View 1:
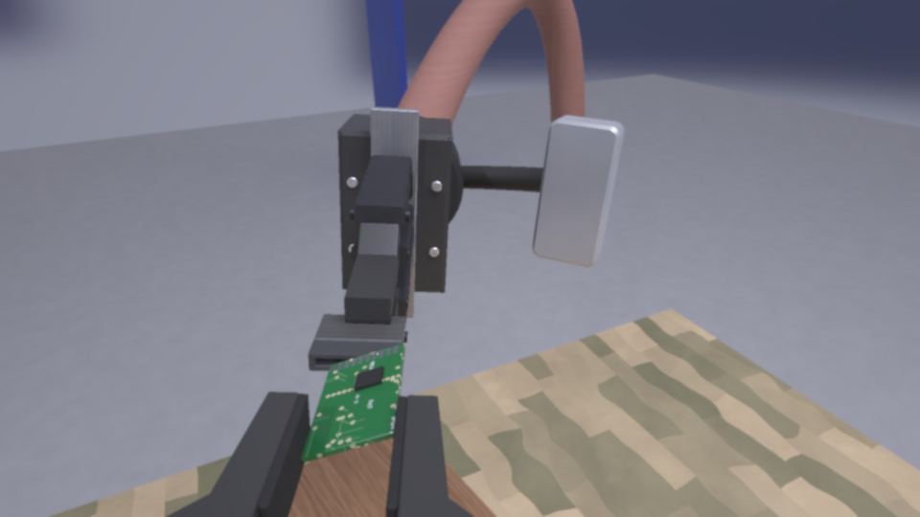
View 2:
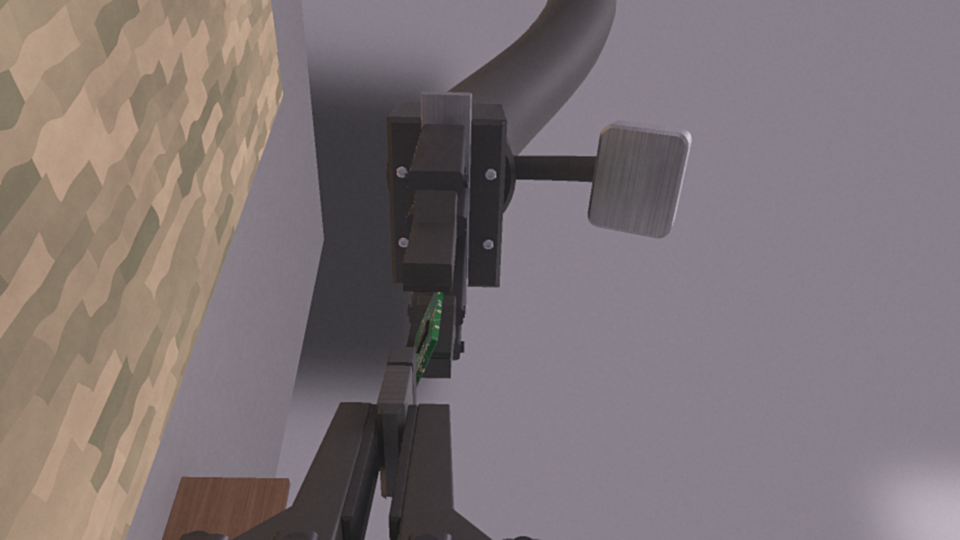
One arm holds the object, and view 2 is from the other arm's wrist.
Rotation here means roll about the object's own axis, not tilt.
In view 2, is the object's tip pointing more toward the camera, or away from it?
toward
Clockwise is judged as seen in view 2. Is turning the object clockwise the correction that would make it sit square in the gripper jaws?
no
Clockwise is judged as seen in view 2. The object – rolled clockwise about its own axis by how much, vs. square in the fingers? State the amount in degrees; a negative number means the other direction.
+21
